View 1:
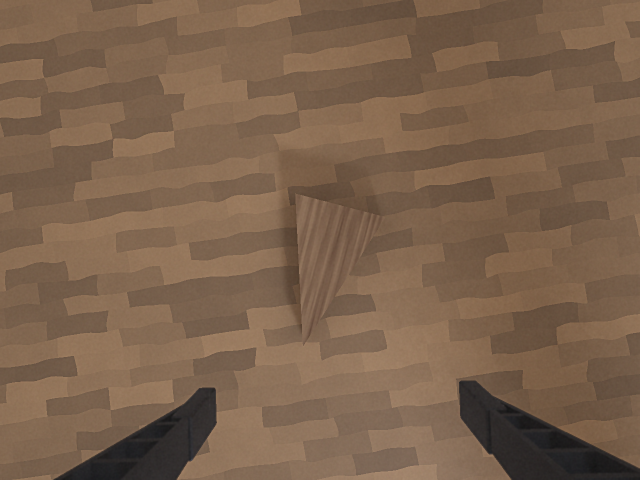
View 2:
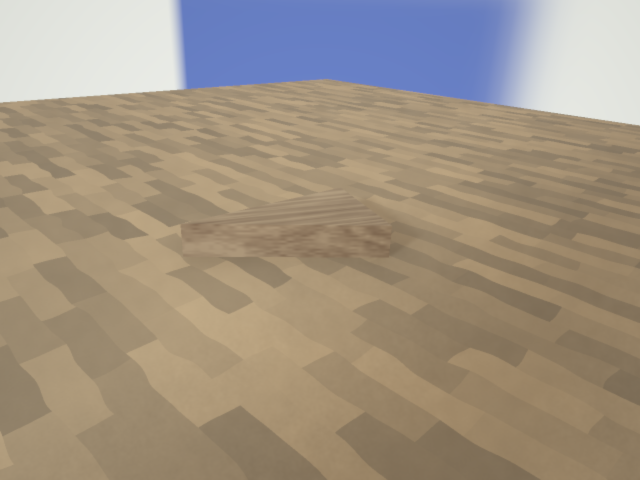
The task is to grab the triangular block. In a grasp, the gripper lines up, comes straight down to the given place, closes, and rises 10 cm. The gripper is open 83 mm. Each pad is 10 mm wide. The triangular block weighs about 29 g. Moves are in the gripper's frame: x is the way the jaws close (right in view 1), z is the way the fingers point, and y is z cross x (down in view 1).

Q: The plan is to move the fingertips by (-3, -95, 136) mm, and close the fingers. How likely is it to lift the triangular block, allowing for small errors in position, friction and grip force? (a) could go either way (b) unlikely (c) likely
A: a

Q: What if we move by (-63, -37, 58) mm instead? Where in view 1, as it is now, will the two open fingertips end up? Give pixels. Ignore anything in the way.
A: (119, 288) and (287, 282)

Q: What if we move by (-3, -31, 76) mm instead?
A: (249, 293) and (406, 288)

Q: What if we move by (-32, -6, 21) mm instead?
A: (150, 372) and (359, 366)

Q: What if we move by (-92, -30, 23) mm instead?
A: (7, 315) and (208, 308)
